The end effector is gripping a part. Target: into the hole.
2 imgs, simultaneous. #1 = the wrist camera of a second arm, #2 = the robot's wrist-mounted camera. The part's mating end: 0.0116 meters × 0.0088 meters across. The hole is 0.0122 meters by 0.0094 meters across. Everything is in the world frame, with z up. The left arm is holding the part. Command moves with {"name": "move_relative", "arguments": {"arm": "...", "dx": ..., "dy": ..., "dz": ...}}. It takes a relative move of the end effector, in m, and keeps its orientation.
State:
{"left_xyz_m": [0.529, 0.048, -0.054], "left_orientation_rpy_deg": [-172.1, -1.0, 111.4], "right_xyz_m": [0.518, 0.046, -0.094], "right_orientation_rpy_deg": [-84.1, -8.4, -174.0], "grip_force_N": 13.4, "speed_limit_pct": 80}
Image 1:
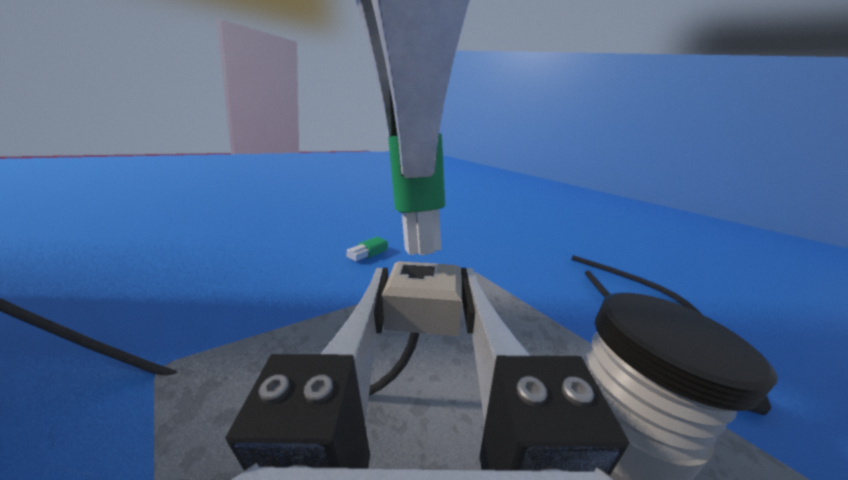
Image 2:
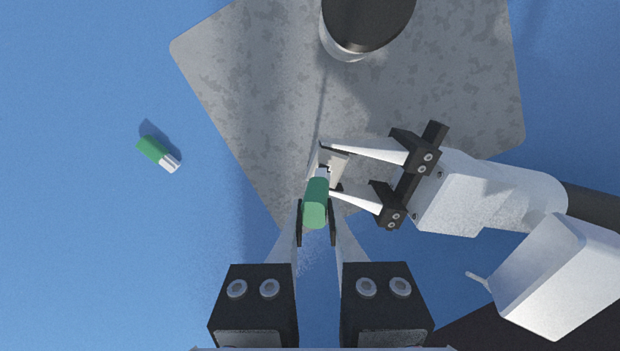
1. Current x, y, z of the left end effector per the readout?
[0.529, 0.048, -0.054]

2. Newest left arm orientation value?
[-172.1, -1.0, 111.4]
